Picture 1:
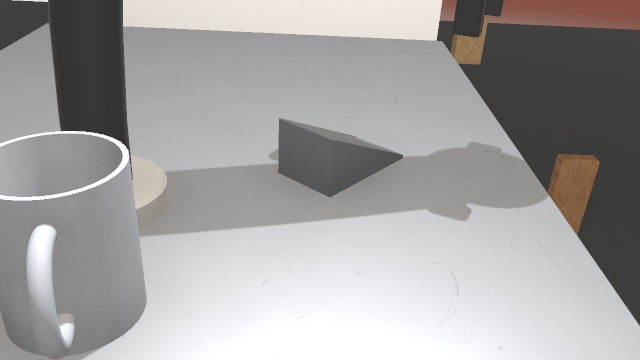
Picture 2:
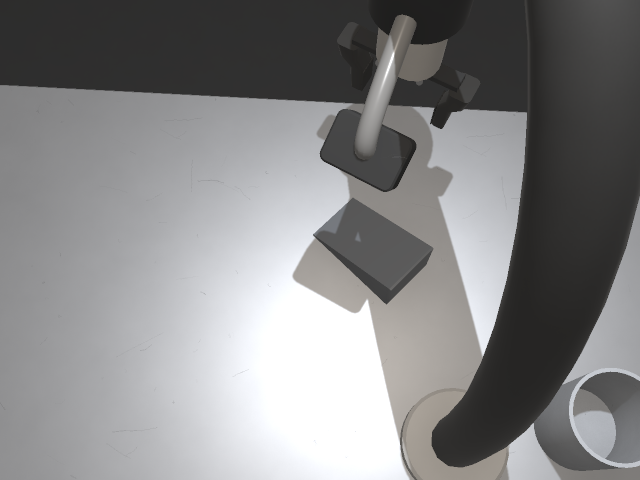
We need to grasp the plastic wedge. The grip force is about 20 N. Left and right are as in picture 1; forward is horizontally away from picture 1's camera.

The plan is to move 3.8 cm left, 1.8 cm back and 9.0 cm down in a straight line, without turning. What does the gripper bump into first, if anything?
Nothing
